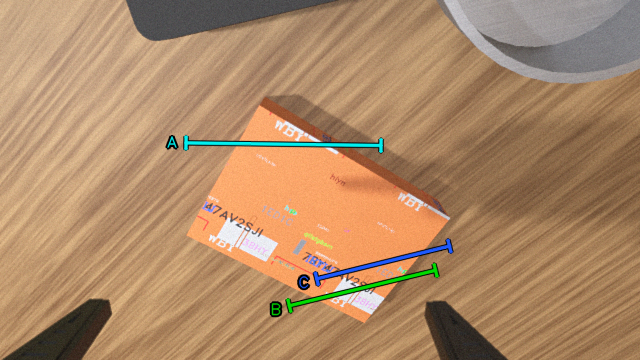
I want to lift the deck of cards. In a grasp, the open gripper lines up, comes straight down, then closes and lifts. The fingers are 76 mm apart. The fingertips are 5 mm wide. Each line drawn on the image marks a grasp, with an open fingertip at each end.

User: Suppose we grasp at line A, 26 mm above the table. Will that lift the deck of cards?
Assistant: No
